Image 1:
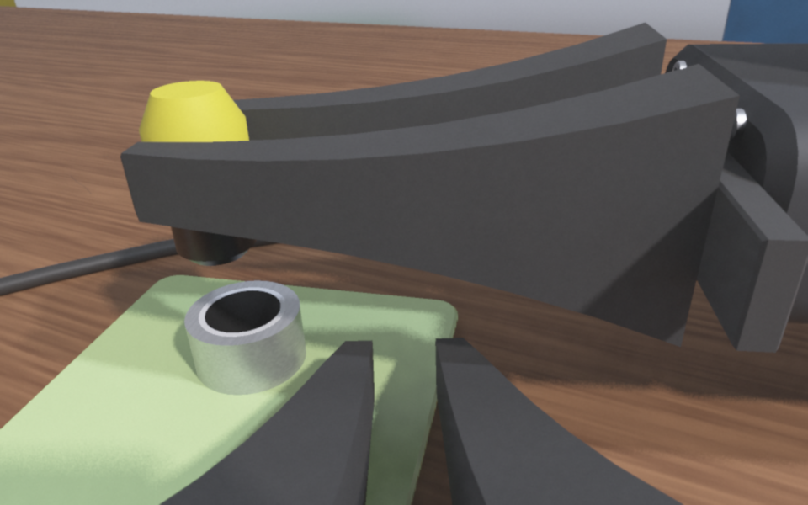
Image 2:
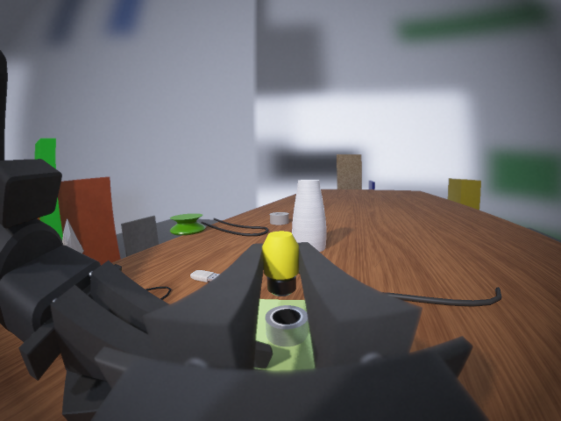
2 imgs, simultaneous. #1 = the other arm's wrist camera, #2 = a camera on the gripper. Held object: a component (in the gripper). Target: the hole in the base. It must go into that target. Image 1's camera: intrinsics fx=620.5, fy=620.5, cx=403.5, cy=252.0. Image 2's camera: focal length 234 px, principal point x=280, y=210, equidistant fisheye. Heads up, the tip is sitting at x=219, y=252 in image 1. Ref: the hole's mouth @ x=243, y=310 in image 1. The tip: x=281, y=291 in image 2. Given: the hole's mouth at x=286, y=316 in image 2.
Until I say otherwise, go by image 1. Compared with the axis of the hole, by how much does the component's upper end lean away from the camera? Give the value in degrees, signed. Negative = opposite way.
0

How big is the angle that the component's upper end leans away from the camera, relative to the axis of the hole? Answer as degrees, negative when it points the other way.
0

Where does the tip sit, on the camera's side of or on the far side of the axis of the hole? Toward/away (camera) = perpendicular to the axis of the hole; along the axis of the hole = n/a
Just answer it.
Camera's side

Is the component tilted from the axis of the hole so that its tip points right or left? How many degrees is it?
0°

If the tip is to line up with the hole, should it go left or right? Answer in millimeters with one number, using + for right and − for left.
2.8

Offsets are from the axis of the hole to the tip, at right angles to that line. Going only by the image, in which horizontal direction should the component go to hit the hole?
Rightward
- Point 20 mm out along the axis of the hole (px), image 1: x=229, y=240
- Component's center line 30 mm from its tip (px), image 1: x=193, y=126
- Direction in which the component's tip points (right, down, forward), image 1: [0.03, 0.87, 0.49]
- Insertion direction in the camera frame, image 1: [0.03, 0.87, 0.49]
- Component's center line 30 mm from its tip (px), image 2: x=280, y=246
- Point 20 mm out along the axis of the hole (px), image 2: x=285, y=290
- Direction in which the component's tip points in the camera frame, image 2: [0.03, 0.99, 0.16]
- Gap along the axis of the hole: 18.1 mm
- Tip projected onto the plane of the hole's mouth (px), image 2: x=282, y=314
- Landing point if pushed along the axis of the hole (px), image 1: x=232, y=315

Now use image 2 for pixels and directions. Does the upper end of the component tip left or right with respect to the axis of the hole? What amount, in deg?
0°
